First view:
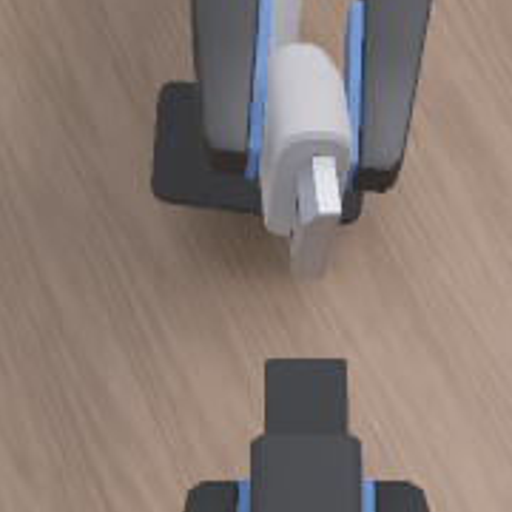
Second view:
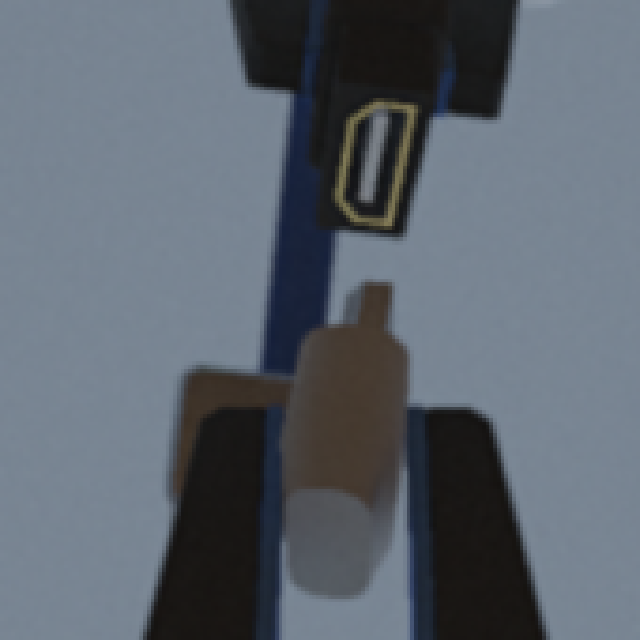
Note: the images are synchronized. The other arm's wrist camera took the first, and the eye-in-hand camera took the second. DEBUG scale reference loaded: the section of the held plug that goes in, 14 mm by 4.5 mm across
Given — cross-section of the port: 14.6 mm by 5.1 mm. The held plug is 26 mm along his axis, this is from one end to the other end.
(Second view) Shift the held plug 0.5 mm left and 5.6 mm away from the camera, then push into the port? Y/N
No. That move goes the wrong way. Swing the held plug's back end 6° right, pivoting on its tip. Turn it 8° clockwise, as seen from its back end. Move the held plug 0.5 mm left and 5.6 mm toward the camera. Then push it straight in.
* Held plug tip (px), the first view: [315, 248]
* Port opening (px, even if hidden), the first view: [306, 397]
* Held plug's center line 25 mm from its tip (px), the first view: [295, 94]
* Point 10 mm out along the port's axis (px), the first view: [306, 327]
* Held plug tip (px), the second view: [369, 332]
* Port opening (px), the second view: [372, 164]
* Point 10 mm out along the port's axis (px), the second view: [369, 231]
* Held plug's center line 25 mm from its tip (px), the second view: [329, 535]
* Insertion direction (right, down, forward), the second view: [0.05, -0.78, 0.63]
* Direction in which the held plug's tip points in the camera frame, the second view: [0.15, -0.76, 0.64]
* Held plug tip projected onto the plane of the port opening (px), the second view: [375, 206]
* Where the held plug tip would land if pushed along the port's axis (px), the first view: [315, 375]

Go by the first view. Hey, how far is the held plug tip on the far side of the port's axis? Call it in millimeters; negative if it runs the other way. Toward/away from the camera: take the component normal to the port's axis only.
-5.5
